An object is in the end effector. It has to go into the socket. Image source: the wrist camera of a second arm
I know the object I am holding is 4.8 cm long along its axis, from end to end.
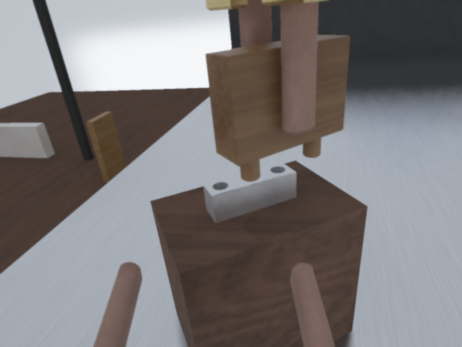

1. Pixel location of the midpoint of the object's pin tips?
(282, 165)

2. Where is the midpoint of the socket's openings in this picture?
(250, 177)

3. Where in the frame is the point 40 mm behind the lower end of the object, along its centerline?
(281, 67)

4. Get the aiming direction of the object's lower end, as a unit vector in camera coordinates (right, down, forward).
[0.08, 0.89, 0.45]

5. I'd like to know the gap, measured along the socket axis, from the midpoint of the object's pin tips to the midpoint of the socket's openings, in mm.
17.3 mm

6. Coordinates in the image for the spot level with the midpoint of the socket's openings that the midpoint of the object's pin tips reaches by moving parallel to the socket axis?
(283, 200)

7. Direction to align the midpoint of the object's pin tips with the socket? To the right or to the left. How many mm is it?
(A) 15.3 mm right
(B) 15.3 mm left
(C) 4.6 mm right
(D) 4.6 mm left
B

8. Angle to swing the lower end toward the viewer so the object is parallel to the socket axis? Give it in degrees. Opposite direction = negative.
0

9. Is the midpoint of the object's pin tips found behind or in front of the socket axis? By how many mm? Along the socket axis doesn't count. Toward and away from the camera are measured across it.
In front, 23.2 mm

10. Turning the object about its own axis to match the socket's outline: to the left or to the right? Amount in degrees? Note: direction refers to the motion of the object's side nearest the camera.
Left, 8°

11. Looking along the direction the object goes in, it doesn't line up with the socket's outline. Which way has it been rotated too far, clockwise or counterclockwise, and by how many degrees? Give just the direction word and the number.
counterclockwise 8
